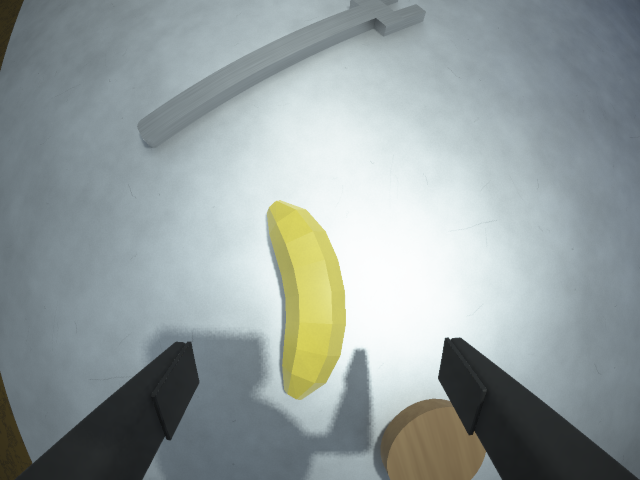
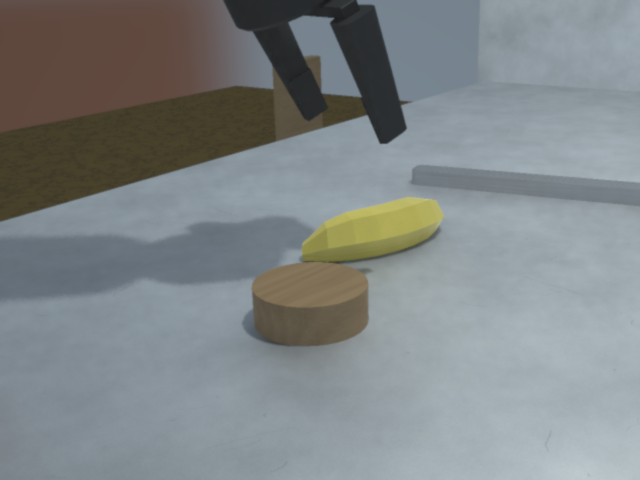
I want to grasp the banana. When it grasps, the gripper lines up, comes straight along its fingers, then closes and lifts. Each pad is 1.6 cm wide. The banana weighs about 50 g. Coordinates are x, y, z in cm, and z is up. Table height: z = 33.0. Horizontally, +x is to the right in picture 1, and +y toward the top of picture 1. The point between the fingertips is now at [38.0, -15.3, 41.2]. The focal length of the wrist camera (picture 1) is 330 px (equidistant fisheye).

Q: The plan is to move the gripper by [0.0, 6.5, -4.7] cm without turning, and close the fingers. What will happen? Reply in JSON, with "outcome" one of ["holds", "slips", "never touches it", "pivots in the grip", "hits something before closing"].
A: {"outcome": "never touches it"}

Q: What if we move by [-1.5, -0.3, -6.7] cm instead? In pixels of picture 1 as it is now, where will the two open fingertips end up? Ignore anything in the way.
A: [215, 348] and [366, 349]

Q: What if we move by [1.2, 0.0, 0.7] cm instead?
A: [225, 368] and [482, 357]
